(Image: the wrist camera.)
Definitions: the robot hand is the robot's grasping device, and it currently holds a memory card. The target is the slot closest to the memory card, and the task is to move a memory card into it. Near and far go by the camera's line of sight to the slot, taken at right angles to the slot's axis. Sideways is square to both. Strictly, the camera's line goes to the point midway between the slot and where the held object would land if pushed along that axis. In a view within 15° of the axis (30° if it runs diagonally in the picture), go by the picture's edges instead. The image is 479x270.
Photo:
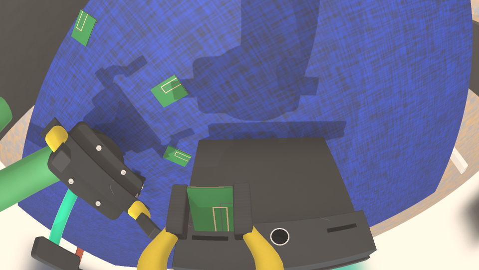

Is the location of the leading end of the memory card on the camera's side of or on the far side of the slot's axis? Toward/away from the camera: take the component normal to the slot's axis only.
camera's side

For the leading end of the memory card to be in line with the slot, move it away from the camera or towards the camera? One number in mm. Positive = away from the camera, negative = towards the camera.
3.4

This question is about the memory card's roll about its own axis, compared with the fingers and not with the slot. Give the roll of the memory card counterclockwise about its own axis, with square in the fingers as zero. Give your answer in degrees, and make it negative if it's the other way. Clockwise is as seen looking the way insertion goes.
0

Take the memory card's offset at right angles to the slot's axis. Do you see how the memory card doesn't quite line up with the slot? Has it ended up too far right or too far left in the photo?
It's ended up too far right.

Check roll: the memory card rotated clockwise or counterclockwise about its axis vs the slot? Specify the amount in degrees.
counterclockwise, 2 degrees

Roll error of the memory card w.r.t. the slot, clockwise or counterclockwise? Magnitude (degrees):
counterclockwise, 2 degrees

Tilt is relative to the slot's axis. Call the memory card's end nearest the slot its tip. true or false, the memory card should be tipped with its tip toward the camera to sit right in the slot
false

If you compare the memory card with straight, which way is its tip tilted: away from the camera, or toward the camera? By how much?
Toward the camera, 18 degrees

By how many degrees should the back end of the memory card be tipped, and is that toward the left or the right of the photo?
8°, toward the left.

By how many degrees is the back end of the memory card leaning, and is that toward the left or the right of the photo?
8°, toward the right.
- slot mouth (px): [209, 238]
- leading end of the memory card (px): [214, 230]
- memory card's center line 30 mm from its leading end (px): [209, 190]
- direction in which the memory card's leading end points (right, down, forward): [0.01, 0.94, 0.33]
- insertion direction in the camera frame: [0.03, 0.77, 0.64]
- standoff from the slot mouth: 17.9 mm
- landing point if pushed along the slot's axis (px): [217, 240]
